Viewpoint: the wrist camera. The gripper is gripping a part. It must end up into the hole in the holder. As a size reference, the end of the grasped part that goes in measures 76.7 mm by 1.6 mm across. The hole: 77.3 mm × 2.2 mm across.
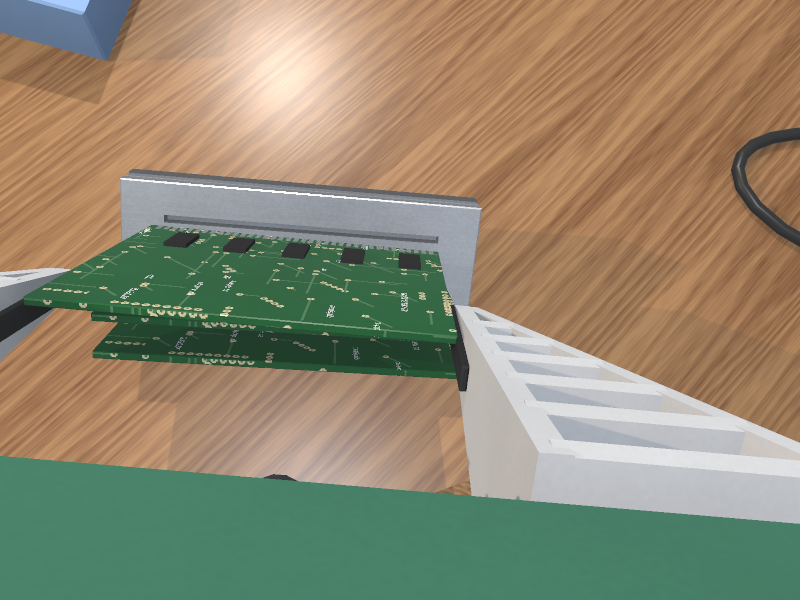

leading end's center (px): (295,241)
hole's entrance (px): (303,229)
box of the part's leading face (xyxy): [158, 225, 432, 256]
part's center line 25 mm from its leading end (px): (280,263)
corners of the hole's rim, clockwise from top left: (168,215), (434,236), (434,243), (168,222)
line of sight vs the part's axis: 15°
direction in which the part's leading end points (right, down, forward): [0.00, -0.29, 0.96]

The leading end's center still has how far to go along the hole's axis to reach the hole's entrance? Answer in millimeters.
Can't tell exactly when looking along the axis: roughly 2 to 23 mm. A look from the side would help.
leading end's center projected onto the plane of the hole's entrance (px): (298,232)

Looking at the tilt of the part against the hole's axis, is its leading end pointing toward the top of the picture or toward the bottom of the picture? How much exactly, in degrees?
1° down

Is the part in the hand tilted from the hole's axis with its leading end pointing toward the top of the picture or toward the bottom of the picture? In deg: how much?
1° down

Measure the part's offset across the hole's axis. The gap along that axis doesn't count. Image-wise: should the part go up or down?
Up
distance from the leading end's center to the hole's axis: 1.8 mm
